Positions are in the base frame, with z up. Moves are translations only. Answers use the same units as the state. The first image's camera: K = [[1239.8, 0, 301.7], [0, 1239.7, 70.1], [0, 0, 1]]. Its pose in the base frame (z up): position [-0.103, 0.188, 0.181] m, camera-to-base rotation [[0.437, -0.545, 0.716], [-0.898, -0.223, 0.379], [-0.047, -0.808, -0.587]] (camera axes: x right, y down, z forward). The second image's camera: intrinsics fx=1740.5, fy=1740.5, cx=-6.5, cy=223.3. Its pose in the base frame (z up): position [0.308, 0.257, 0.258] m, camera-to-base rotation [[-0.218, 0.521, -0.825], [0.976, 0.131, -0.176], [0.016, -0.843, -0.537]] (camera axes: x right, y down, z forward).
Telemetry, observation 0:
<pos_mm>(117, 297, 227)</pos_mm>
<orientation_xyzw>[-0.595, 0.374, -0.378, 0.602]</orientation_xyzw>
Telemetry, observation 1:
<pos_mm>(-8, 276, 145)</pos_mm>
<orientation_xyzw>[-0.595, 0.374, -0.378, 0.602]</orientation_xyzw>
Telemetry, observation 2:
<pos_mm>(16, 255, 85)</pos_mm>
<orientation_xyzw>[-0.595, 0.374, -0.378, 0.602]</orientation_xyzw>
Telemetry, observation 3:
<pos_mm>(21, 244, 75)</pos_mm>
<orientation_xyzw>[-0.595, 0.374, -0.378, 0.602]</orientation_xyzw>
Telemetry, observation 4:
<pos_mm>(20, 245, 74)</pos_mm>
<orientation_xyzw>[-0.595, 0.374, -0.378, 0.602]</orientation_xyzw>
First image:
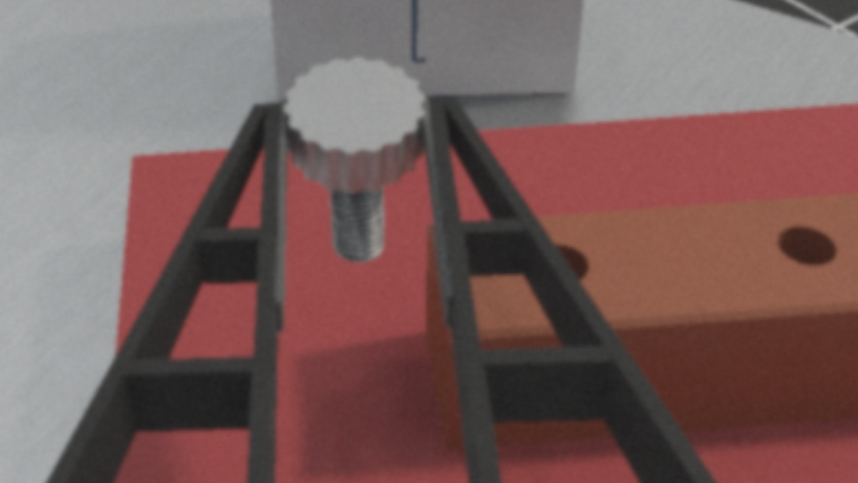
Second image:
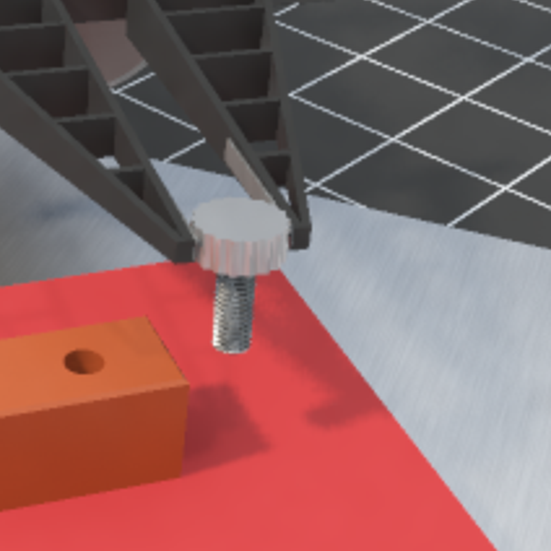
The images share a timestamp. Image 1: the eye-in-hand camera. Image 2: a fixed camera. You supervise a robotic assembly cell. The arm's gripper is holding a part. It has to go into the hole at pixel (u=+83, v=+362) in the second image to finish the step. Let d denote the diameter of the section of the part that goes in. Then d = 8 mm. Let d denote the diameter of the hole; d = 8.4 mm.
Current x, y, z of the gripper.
(20, 245, 74)
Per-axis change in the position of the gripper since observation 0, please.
(-97, -52, -153)
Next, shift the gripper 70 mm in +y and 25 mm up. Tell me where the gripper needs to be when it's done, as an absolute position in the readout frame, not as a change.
(20, 315, 99)
